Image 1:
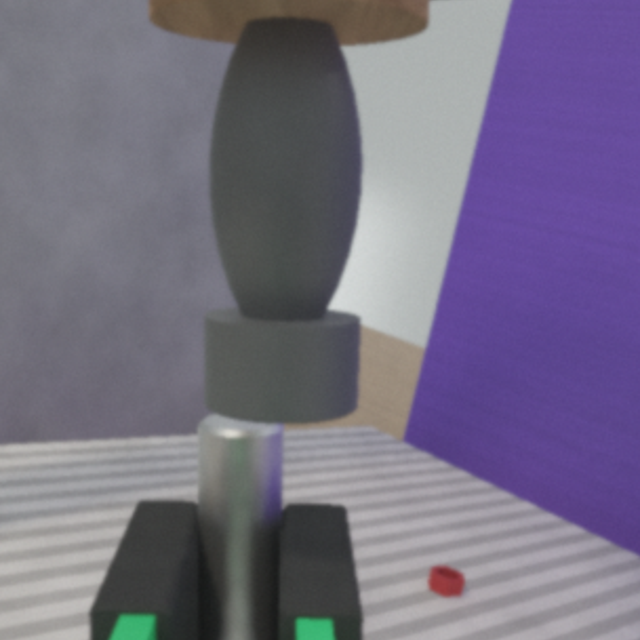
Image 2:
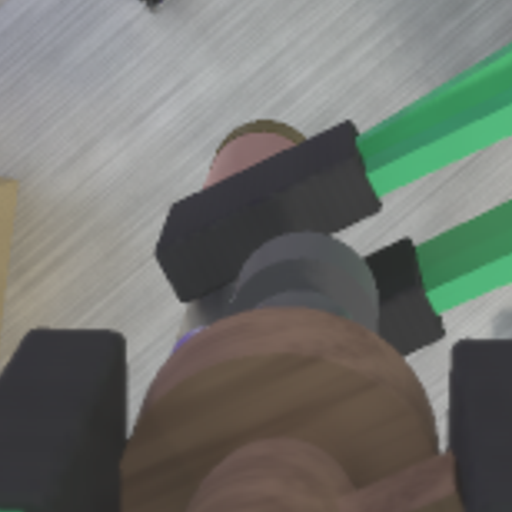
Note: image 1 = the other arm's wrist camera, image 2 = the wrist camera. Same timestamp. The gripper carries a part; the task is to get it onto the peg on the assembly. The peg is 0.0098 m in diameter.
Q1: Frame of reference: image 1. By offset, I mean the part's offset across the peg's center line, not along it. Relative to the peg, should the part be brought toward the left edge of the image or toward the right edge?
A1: It should be brought toward the left edge.
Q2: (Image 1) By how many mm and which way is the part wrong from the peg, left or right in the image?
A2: 4.1 mm right
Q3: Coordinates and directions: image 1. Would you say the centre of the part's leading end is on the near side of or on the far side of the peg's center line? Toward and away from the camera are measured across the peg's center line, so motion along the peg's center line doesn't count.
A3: Near side
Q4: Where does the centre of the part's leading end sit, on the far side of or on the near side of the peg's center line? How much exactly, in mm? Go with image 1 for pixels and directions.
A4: Near side, 14.3 mm
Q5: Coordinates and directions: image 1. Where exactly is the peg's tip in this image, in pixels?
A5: (241, 420)
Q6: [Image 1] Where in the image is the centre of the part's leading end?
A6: (281, 405)
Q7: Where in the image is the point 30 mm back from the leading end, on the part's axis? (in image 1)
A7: (287, 81)
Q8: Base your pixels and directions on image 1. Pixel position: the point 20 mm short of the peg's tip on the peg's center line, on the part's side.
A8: (243, 243)
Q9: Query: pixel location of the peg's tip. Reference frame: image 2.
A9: (212, 369)
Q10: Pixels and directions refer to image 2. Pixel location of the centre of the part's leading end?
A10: (306, 298)
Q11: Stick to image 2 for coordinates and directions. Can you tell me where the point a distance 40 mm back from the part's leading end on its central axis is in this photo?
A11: (283, 479)
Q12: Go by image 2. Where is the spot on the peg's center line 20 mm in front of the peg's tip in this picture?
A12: (189, 452)
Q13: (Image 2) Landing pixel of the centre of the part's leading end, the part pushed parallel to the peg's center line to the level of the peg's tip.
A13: (308, 281)
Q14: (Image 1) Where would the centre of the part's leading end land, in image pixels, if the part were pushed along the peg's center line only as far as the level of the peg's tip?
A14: (280, 457)
